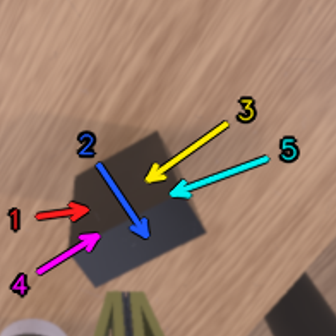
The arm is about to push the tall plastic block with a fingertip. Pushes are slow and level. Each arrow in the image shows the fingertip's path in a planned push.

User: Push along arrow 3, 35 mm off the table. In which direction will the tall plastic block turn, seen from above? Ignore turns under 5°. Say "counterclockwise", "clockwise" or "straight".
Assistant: straight
